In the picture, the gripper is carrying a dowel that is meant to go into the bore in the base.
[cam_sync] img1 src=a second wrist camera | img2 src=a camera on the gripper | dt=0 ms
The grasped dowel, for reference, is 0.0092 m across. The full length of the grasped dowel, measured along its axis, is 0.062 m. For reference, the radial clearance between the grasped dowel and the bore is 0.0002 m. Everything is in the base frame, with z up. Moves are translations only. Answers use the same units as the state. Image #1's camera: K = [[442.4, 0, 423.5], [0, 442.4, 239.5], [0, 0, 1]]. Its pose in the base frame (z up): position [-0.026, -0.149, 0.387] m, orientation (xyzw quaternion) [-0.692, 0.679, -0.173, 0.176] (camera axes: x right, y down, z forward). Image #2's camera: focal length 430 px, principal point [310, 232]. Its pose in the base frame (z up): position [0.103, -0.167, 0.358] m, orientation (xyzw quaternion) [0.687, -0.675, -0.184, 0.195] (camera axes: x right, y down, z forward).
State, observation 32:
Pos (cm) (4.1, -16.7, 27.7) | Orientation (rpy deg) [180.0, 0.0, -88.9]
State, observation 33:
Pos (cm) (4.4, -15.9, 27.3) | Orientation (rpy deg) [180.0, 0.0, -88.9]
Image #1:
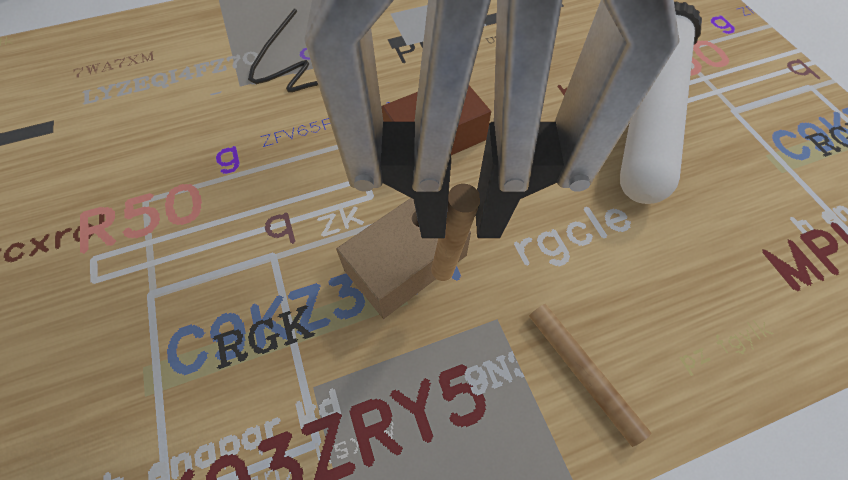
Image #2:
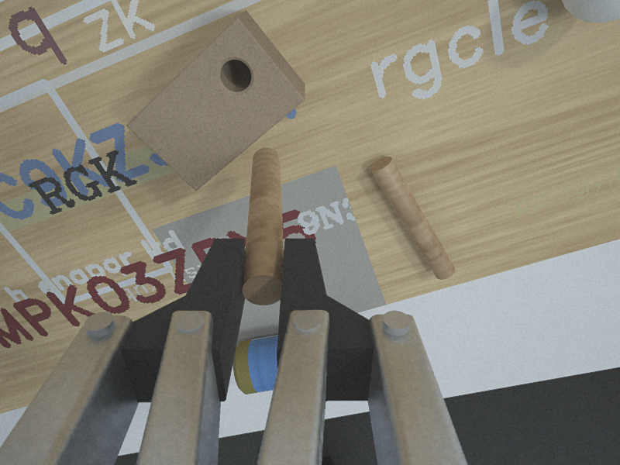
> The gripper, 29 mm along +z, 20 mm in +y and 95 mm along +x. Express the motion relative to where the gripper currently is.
(9.5, 2.0, 2.9)
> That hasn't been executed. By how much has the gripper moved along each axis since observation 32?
(0.3, 0.8, -0.4)
